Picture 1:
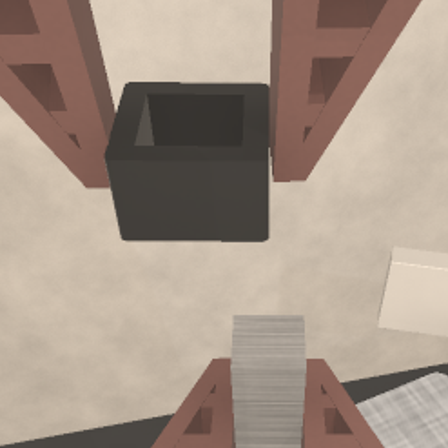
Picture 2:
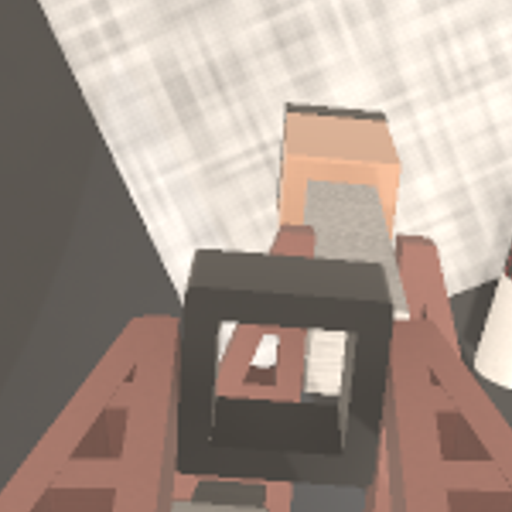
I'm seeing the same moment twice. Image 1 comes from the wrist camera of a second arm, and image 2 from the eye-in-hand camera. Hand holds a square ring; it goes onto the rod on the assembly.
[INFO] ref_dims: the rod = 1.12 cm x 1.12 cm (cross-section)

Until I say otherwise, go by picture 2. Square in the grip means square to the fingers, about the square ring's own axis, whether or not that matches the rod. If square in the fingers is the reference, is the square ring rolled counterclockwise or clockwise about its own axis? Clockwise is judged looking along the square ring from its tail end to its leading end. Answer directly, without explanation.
Clockwise
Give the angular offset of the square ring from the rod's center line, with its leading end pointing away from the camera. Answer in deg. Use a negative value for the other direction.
0
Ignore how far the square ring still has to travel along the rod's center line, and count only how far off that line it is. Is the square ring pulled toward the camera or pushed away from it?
pulled
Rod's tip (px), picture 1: [268, 340]
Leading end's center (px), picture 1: [199, 199]
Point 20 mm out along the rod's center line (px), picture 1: [269, 232]
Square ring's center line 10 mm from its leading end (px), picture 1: [193, 130]
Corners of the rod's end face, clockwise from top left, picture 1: [233, 314], [304, 315], [306, 368], [230, 367]
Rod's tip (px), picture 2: [357, 353]
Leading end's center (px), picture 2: [282, 344]
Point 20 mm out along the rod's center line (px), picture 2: [367, 426]
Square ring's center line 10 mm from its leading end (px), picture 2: [282, 383]
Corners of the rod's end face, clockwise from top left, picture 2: [315, 305], [409, 313], [397, 399], [305, 392]
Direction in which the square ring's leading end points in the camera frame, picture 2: [-0.02, -0.40, 0.92]
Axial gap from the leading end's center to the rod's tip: 19.3 mm
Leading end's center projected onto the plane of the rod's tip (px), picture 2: [283, 282]
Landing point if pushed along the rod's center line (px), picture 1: [209, 303]
